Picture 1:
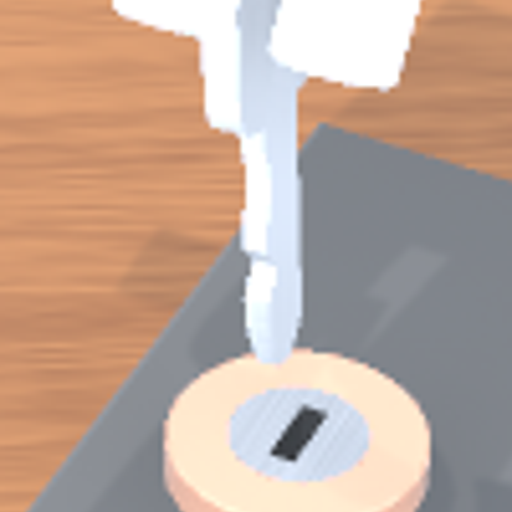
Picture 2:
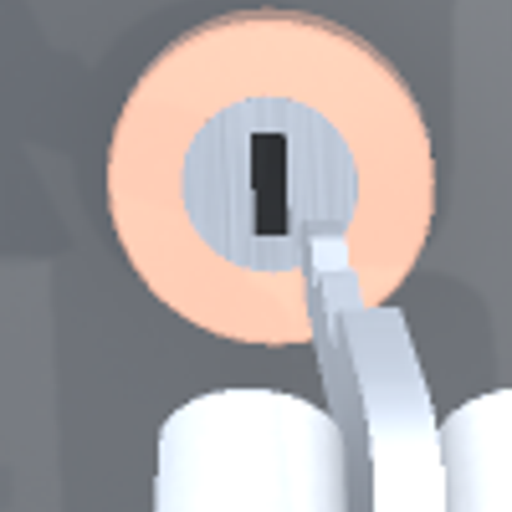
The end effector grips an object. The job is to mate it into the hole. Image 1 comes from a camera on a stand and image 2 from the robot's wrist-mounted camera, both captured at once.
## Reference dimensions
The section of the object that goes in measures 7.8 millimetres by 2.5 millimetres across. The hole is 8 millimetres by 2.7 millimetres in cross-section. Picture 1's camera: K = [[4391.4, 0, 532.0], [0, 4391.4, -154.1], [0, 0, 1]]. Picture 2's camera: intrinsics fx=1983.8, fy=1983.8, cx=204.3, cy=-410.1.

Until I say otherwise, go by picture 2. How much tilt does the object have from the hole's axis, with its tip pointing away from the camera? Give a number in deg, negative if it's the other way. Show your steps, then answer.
If it were straight, the object would be seen about 19° from end-on
It's seen about 24° from end-on
Its rear end leans 24 - 19 = 5° away from the camera, so its tip points towards the camera
Final answer: -5
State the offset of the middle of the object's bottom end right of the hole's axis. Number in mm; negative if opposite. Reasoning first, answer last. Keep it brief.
Tip at x=317, y=236, hole at x=269, y=184
Gap along the axis ≈ 6.7 mm
Pushed straight in, it lands at x=318, y=207
Its miss has a component of 51.4 px right
Scale that way ≈ 12.94 px/mm
Offset = 51.4 / 12.94 = 4.0 mm
Final answer: 4.0
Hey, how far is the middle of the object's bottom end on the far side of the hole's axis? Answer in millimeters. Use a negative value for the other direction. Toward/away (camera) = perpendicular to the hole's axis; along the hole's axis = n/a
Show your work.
Picture 2: tip at x=317, y=236, hole at x=269, y=184
Picture 1: tip at x=274, y=357, hole at x=298, y=434
Let g be the gap along the axis, d the offset away from picture 2's camera, and s the offset to the right in picture 2
s ≈ 4.0 mm
In picture 2 it looks 3.1 mm out along the axis: 0.3 g + 0.95 d - 0.04 s = 3.1
In picture 1 it looks 7.1 mm out along the axis: 0.75 g + 0.57 d + 0.32 s = 7.1
Solving: g = 6.8 mm, d = 1.3 mm
Final answer: 1.3
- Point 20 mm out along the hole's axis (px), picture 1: x=310, y=271
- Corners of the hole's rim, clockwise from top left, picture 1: x=302, y=405, x=328, y=413, x=294, y=463, x=268, y=454
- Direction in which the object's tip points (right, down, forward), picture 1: [0.00, 0.90, 0.44]
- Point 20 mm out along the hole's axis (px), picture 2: x=256, y=276
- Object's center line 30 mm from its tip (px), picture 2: x=371, y=448
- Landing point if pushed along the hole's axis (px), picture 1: x=270, y=411
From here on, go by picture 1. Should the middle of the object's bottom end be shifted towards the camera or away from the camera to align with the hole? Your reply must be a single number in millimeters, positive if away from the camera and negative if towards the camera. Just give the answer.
-3.1
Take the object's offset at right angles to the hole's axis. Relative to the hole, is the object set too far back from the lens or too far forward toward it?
Too far back from the lens, 3.1 mm.
